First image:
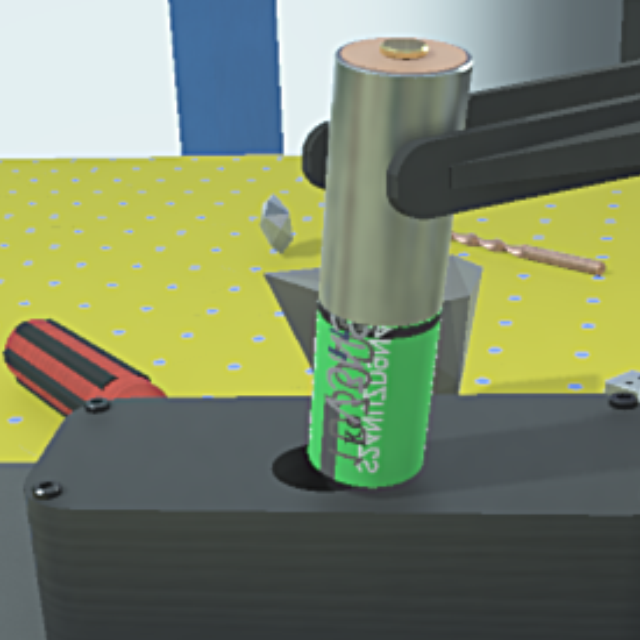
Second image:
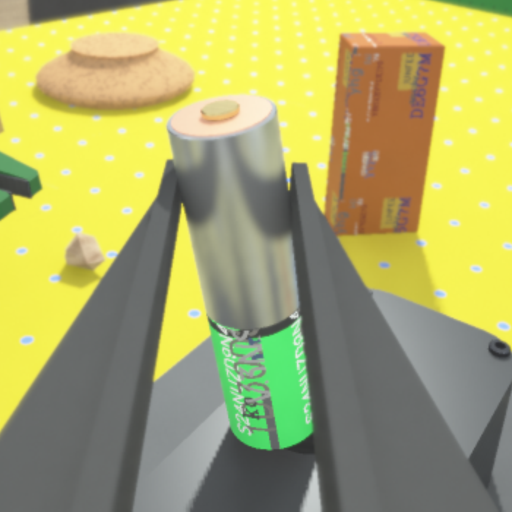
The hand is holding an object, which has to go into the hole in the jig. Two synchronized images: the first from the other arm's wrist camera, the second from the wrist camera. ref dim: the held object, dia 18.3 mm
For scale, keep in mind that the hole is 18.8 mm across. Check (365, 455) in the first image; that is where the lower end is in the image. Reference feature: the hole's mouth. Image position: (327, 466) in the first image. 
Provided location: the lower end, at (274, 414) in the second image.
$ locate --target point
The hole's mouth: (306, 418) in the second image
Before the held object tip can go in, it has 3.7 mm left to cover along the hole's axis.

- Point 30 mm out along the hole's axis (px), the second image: (316, 297)
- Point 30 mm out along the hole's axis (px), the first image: (320, 294)
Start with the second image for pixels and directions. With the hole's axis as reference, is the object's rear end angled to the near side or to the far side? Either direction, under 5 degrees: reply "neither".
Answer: neither
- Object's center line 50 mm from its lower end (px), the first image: (393, 161)
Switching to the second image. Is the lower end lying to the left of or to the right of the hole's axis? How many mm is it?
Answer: Left, 6.3 mm
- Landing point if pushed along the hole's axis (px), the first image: (365, 476)
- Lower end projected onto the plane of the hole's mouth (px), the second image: (273, 428)
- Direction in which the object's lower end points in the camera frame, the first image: [0.01, 0.85, 0.53]
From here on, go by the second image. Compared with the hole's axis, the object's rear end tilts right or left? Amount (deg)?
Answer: Left, 10 degrees
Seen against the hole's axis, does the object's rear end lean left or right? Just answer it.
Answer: Left
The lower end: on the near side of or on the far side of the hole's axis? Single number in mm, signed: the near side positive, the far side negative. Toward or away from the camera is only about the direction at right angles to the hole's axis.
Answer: 3.8
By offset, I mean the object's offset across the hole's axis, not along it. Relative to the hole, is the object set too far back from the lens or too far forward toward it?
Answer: Too far forward toward the lens, 3.8 mm.
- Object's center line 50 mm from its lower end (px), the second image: (235, 195)
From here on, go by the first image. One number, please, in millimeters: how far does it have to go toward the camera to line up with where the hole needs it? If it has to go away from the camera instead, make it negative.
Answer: -4.1 mm
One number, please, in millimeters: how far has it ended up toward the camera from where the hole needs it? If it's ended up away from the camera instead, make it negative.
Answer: +4.1 mm
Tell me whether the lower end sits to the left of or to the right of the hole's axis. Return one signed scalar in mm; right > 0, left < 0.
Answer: 6.1
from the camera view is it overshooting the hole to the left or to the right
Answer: to the right
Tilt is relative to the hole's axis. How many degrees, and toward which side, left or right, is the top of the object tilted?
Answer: 6 degrees, right
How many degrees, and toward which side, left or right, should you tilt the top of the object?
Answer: 6 degrees, left
